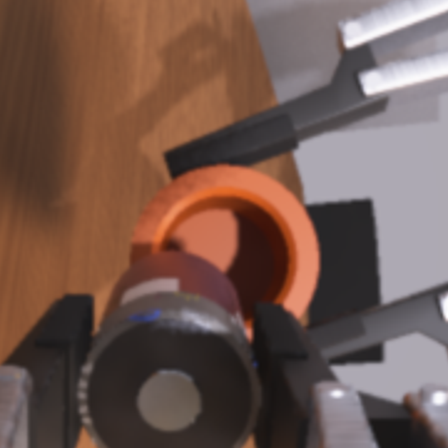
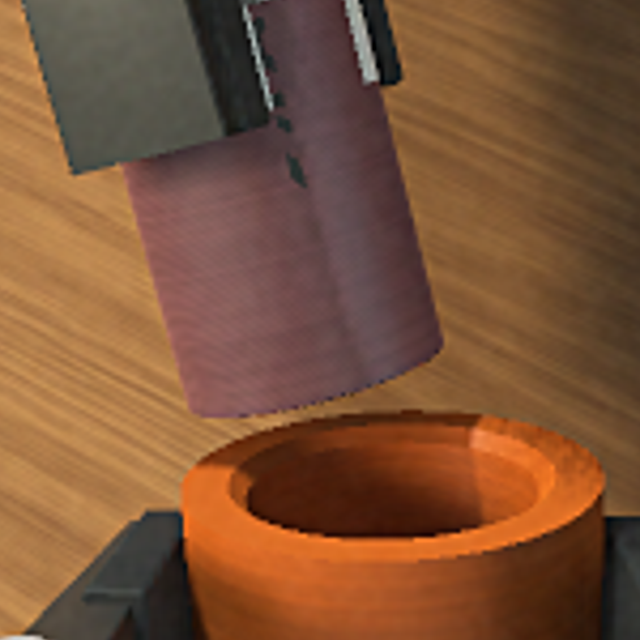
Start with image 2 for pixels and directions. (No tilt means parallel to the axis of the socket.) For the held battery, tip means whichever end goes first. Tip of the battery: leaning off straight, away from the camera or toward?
Toward

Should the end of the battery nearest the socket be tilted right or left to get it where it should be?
left

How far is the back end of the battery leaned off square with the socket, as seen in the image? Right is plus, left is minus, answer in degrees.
-12°

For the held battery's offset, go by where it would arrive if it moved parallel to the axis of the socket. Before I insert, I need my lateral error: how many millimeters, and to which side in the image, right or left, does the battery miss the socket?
8.5 mm, left

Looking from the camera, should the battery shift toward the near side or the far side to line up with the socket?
Near side

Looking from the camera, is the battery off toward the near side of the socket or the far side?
Far side
